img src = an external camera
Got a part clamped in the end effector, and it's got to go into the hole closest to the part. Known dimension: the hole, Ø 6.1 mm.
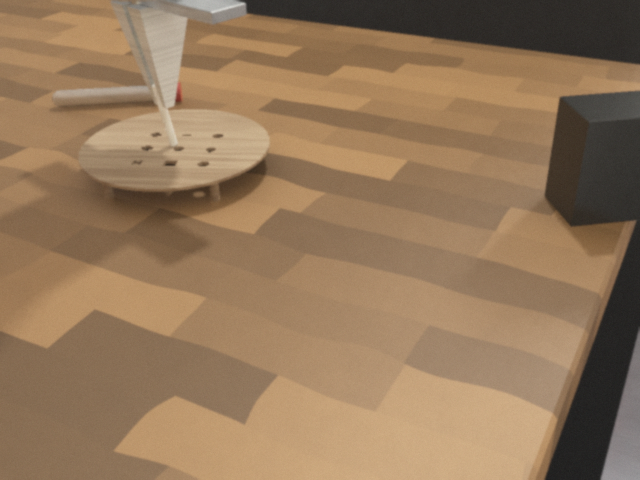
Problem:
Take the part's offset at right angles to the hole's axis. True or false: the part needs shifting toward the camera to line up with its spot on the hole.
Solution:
True

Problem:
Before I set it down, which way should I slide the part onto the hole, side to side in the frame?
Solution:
Right

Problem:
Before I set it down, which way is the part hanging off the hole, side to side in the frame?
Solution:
Left

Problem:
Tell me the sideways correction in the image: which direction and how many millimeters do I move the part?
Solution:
Right, 2.3 mm

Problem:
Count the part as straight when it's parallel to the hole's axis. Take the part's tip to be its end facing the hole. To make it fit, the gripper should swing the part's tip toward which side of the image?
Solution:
Left

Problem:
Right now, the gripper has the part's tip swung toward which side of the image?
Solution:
Right

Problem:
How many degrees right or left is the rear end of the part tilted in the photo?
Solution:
8° left.

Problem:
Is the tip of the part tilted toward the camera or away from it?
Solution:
away
